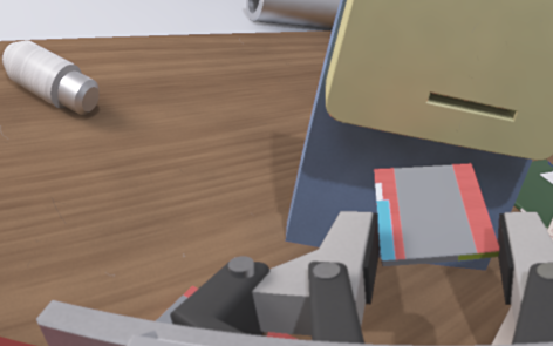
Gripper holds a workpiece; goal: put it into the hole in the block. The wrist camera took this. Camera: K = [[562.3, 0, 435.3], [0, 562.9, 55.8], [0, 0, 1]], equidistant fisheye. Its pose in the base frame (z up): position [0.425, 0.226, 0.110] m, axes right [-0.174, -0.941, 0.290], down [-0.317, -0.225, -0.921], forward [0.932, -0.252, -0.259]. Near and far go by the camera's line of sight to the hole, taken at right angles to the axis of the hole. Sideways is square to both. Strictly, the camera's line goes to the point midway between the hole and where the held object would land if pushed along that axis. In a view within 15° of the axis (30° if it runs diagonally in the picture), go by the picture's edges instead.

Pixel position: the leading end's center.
[423, 169]
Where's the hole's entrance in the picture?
[473, 107]
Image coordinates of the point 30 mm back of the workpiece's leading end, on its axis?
[440, 252]
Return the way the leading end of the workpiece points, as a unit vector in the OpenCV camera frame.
[-0.13, -0.40, 0.91]
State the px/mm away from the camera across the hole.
3.4
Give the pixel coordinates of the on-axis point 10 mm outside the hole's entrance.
[482, 123]
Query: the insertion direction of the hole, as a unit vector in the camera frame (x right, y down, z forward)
[-0.17, -0.32, 0.93]
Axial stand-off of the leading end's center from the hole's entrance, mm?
11.1 mm
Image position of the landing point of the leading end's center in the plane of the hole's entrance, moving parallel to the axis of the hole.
[416, 149]
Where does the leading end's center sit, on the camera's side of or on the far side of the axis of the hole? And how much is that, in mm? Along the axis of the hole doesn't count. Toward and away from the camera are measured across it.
Far side, 4.8 mm
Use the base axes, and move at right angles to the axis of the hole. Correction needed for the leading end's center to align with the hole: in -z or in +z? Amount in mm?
+z, 14.9 mm
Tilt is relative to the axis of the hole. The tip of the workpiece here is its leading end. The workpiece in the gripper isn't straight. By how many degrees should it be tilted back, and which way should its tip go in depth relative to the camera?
3.6°, tip away from the camera
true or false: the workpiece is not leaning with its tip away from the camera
true
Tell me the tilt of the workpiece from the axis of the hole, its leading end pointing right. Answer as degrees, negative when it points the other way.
3.9
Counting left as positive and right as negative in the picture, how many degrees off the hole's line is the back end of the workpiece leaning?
3.9°
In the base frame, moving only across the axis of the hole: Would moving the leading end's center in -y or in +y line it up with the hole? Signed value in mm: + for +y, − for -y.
-11.2
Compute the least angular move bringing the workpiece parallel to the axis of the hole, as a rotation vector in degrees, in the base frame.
[0, 5, 1]
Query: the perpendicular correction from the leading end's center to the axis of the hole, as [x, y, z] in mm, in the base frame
[0.0, -11.2, 14.9]
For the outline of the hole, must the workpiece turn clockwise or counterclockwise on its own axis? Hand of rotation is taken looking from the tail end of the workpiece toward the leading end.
Clockwise
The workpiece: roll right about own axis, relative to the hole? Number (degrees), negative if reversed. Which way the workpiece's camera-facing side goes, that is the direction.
-16.8
